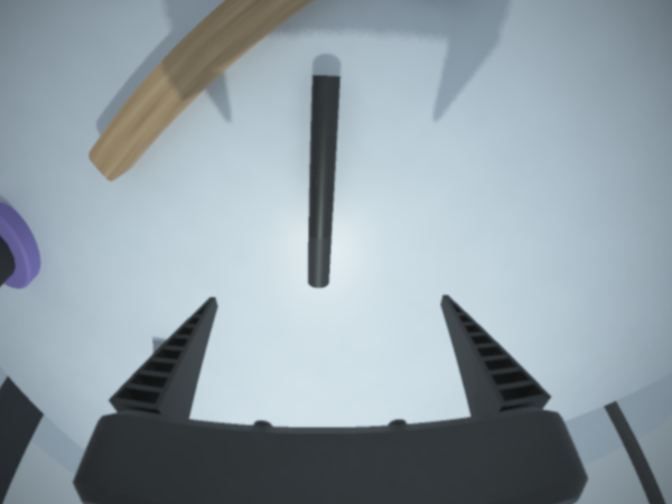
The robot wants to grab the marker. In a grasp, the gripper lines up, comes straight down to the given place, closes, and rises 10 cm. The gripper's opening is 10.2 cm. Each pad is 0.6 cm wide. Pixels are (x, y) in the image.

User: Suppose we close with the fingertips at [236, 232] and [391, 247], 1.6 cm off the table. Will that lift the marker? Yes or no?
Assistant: No
